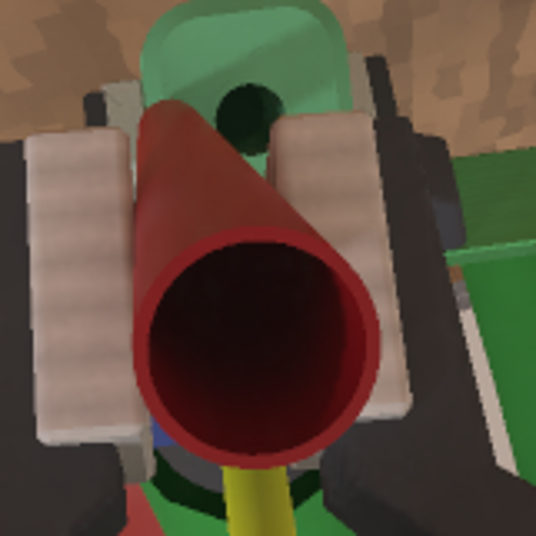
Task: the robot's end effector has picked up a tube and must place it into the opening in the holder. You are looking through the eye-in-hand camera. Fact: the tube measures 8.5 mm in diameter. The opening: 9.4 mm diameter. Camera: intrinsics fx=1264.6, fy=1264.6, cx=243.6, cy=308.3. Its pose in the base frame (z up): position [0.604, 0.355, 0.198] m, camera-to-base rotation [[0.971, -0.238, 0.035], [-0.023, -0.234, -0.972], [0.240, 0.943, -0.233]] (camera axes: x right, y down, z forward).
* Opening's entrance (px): [251, 120]
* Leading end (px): [170, 132]
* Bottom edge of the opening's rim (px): [251, 156]
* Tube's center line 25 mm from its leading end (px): [176, 146]
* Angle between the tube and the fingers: 59.4 degrees
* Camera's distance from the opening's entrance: 16.7 cm
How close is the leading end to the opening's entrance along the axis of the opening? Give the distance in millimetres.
Hard to tell from nearly end-on: about 0 to 11 mm. A side view would help.
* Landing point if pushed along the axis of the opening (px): [170, 131]
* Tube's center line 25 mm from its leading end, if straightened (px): [176, 146]
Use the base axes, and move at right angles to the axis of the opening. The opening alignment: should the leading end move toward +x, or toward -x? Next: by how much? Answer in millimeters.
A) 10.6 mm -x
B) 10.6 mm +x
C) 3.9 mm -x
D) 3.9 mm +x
B
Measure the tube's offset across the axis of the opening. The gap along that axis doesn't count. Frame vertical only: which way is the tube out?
Toward the bottom
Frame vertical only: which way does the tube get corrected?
Toward the top
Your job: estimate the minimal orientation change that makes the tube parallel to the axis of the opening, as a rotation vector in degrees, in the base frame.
[0, 0, 0]
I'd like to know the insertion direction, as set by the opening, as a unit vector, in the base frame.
[0.00, -0.90, -0.43]
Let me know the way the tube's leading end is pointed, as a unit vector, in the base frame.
[0.00, -0.90, -0.43]
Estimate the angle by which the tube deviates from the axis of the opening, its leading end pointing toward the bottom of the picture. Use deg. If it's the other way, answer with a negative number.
0.0
